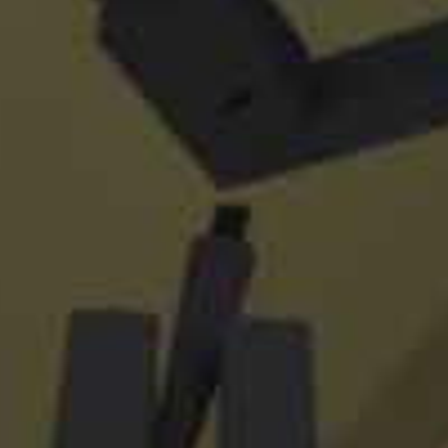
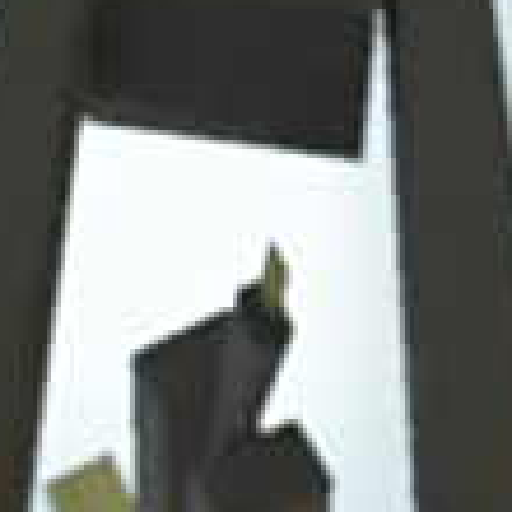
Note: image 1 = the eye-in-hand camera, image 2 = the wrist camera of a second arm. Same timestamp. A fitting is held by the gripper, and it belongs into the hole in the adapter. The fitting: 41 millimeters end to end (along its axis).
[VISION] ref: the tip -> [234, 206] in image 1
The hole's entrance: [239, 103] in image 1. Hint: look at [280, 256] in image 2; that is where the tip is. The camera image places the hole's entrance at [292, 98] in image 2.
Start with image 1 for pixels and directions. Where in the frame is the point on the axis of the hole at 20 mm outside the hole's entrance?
[235, 203]
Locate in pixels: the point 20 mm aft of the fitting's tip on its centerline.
[205, 319]
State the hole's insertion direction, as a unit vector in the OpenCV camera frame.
[0.06, -0.50, 0.87]
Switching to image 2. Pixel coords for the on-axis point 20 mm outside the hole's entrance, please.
[281, 251]
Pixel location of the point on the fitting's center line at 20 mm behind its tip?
[248, 375]
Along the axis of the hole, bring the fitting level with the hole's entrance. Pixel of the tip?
[291, 98]
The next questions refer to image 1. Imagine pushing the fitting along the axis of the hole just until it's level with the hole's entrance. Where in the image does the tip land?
[238, 102]
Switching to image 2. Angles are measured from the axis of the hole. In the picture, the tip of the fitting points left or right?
right
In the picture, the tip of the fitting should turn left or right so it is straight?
left
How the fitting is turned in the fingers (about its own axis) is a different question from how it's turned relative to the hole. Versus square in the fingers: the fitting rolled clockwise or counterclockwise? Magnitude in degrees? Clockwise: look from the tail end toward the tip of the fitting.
Can't tell exactly from this view: somewhere between 4° clockwise and 27° counterclockwise. I'd look again from closer, or from another side.
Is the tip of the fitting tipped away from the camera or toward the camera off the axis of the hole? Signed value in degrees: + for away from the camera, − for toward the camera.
-4
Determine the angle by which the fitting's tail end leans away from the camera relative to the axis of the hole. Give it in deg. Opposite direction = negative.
+4
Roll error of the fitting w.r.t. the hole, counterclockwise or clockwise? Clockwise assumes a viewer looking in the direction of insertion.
clockwise
